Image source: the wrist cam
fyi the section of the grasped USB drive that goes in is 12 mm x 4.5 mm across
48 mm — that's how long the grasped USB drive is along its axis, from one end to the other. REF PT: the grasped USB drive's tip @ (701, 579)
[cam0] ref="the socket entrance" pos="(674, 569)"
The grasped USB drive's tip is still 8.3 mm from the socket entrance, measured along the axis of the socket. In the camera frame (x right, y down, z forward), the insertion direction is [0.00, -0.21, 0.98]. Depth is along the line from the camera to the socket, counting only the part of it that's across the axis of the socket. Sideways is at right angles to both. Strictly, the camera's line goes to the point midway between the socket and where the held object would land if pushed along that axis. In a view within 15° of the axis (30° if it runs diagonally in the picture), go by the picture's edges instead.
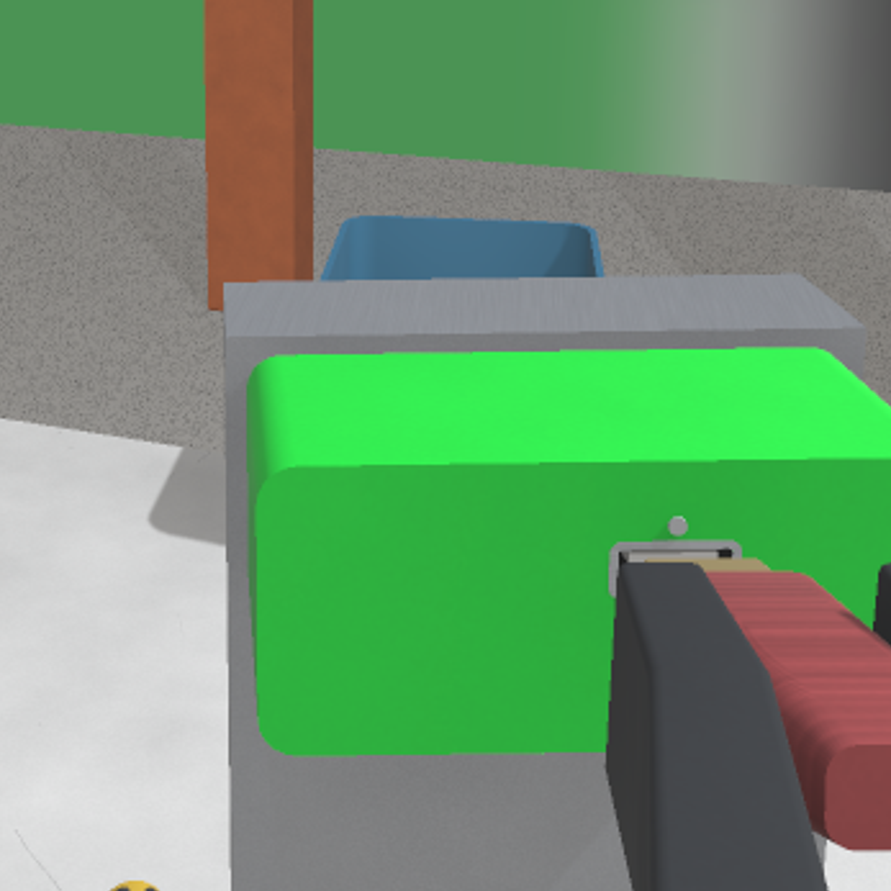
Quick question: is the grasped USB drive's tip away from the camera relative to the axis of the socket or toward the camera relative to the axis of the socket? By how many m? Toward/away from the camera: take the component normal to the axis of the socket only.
Toward, 0.0026 m
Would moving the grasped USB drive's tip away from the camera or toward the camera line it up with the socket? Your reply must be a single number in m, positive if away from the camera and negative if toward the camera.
0.0026
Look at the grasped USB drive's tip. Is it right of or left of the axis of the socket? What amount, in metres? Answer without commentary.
Right, 0.0018 m
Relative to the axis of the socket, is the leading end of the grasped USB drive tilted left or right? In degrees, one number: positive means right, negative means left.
-4.9
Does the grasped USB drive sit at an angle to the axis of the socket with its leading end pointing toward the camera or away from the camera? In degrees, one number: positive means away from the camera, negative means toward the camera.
7.7
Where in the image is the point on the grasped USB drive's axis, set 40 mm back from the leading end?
(863, 750)
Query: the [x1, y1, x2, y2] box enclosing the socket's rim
[617, 548, 732, 590]
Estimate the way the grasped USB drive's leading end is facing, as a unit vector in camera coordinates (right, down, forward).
[0.00, -0.06, 1.00]
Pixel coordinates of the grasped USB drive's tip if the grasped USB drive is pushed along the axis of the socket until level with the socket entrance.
(677, 542)
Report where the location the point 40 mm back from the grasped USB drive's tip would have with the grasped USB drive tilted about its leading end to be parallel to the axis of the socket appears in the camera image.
(858, 827)
